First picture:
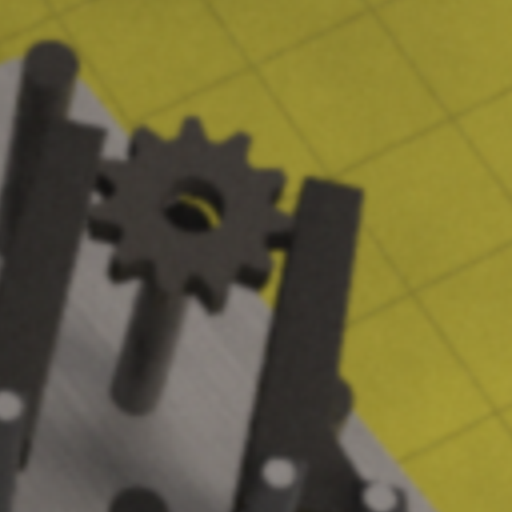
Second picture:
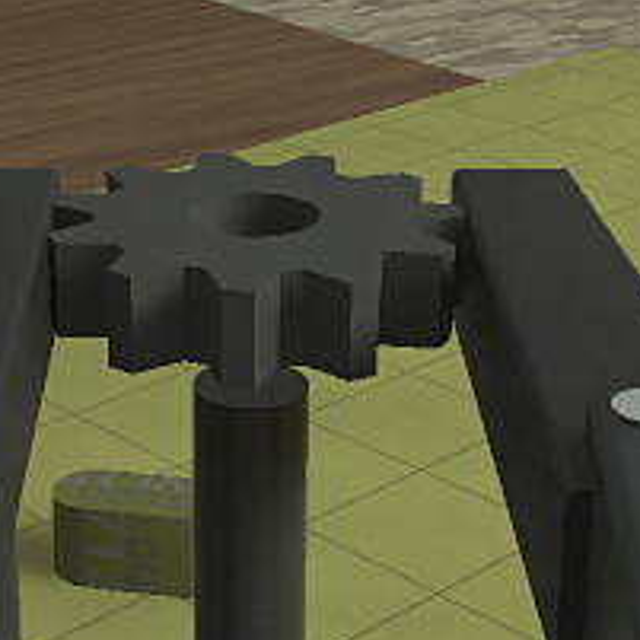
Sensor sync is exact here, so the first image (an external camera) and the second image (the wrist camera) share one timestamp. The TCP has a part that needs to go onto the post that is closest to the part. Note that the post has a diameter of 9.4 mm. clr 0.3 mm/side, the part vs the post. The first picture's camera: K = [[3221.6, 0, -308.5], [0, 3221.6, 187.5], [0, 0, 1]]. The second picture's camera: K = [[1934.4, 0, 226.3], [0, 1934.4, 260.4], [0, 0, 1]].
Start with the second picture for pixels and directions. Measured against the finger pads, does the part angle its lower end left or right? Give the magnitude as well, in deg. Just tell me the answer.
0.0°

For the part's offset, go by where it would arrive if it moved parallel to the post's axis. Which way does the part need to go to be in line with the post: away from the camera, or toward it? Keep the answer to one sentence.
It needs to go away from the camera.

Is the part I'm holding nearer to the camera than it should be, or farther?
It's nearer than it should be.
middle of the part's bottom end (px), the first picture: [186, 226]
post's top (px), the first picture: [184, 226]
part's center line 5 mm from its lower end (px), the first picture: [190, 211]
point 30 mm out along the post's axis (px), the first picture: [210, 134]
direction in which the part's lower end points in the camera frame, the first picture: [0.00, 0.47, 0.88]
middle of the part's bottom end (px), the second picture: [254, 304]
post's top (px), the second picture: [250, 383]
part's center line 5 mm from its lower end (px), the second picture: [254, 243]
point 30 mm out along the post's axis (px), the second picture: [252, 18]
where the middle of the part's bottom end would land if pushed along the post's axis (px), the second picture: [253, 408]
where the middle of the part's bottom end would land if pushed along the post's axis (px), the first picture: [179, 251]
